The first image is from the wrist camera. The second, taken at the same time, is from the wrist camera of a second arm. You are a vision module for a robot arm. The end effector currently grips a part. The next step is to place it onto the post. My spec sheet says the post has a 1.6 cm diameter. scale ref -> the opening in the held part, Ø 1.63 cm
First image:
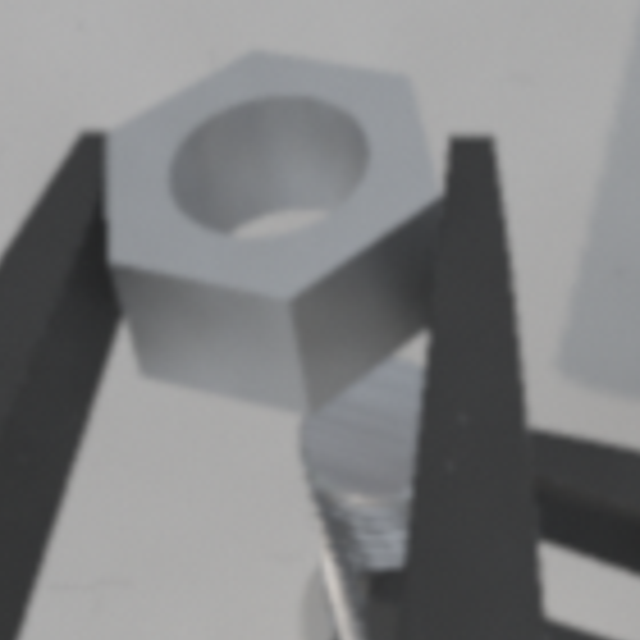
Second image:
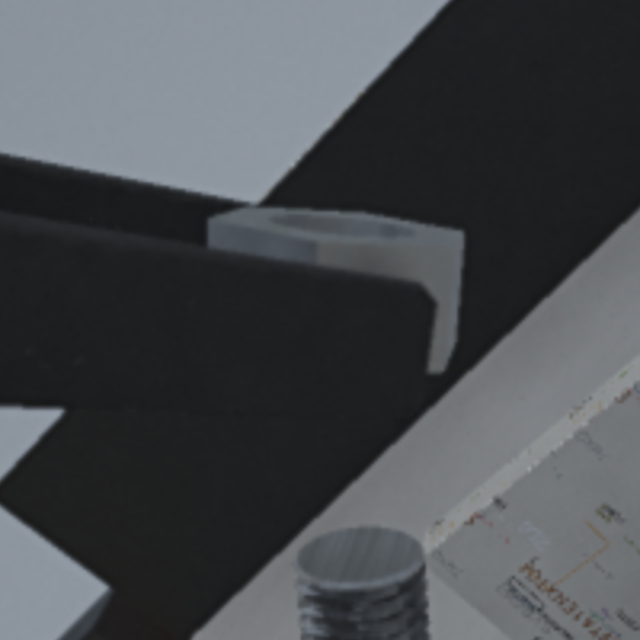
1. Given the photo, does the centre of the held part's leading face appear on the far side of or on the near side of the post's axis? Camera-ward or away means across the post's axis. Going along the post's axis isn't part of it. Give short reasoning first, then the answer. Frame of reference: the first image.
The first image: leading end at (290, 278), post at (379, 425)
The second image: leading end at (338, 345), post at (359, 553)
Let g be the gap along the axis, d the offset away from the first image's camera, and s the offset to the right in the first image
s ≈ -5.9 mm
In the first image it looks 12.9 mm out along the axis: 0.5 g + 0.87 d + 0.03 s = 12.9
In the second image it looks 24.0 mm out along the axis: 0.89 g + 0.14 d - 0.43 s = 24.0
Solving: g = 23.9 mm, d = 1.3 mm
Final answer: Far side

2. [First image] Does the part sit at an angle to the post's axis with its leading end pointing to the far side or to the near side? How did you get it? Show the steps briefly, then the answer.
If it were straight, the part would be seen about 35° from end-on
It's seen about 43° from end-on
Its tail end leans 43 - 35 = 8° to the far side, so its leading end points to the near side
Final answer: Near side

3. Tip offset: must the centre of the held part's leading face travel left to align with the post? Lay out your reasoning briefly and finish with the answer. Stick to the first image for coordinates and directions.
Leading end at (290, 278), post at (379, 425)
Gap along the axis ≈ 23.8 mm
Pushed straight on, it lands at (315, 424)
Its miss has a component of 62.9 px left
Scale that way ≈ 10.58 px/mm
Offset = 62.9 / 10.58 = 5.9 mm
Final answer: No

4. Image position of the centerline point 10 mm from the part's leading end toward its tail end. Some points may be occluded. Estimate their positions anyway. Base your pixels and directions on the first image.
(275, 194)

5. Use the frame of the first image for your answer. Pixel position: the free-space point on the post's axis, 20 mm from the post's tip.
(364, 305)

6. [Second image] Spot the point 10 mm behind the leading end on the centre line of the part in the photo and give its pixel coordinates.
(343, 258)

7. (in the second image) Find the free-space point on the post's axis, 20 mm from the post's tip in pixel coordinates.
(346, 394)

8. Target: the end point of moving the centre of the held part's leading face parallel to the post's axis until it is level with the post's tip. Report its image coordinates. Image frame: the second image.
(354, 531)

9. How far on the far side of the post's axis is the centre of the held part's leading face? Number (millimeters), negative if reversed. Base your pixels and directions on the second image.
6.1
